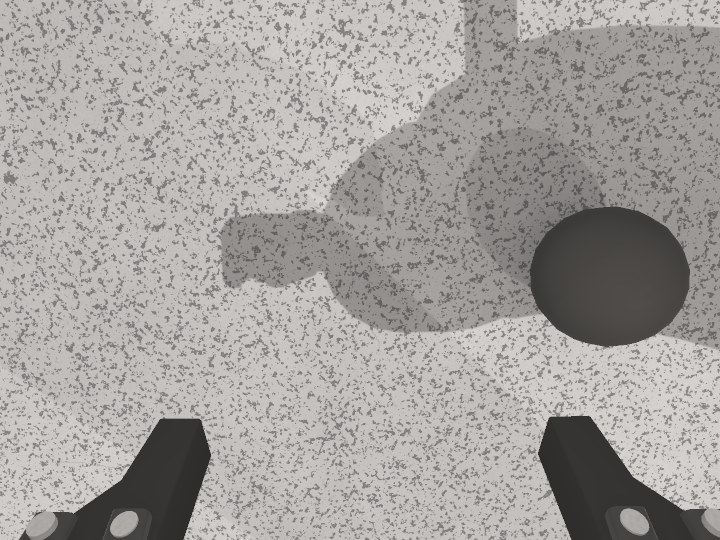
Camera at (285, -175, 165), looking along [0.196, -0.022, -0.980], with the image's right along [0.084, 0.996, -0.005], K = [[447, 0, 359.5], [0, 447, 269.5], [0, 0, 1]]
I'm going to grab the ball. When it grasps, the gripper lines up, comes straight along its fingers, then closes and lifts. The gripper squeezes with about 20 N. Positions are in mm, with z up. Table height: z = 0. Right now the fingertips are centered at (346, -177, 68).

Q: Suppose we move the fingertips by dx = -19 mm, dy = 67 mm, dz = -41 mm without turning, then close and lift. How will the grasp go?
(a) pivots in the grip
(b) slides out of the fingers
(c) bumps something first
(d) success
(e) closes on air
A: d
